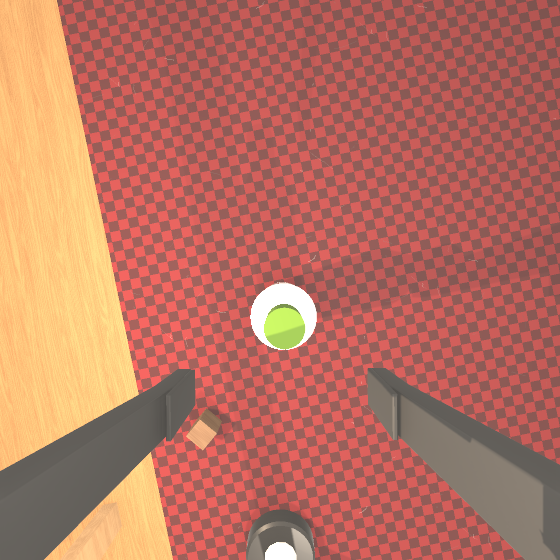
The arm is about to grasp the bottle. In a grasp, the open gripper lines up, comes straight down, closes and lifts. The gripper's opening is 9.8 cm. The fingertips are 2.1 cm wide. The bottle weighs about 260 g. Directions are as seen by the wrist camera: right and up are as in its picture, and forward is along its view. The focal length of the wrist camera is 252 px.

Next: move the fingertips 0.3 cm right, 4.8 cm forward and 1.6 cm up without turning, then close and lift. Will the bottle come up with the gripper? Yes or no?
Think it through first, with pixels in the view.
Open fingertips: (220, 339) and (349, 338)
Their height above the table: 15.2 cm
Way in: clear.
The fingers overlap it by 2.2 cm from their tips.
Width at the pads: 2.6 cm
Once gripped, the pads press on it about 10° from head-on.
Weight: about 260 g
Center of mass: (283, 309), 0.9 cm horizontally from the middle of where it's gripped
The pads can hold that.
Answer: Yes
